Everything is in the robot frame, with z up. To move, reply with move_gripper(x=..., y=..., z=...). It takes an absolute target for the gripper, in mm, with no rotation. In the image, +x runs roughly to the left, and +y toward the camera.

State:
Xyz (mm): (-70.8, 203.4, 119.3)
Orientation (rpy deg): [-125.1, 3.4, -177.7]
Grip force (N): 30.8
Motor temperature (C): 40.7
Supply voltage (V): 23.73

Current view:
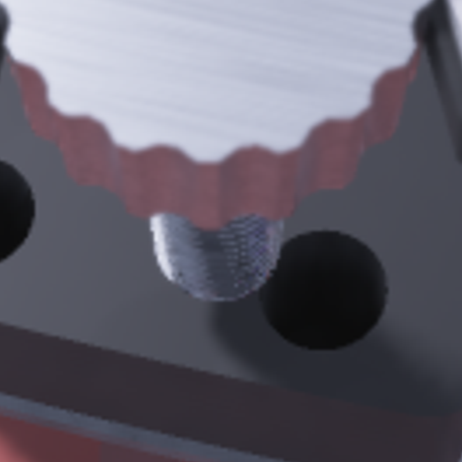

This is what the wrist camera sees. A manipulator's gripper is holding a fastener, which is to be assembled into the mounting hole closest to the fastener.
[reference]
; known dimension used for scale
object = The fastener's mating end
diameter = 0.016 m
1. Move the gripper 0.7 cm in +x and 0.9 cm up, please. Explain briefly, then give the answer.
Now at (-70.8, 203.4, 119.3)
Move by (7.0, 0.0, 9.0)
x: -70.8 + 7.0 = -63.8
y: 203.4 + 0.0 = 203.4
z: 119.3 + 9.0 = 128.3
=> move_gripper(x=-63.8, y=203.4, z=128.3)

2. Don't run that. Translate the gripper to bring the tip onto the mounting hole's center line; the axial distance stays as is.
move_gripper(x=-83.9, y=205.8, z=119.3)
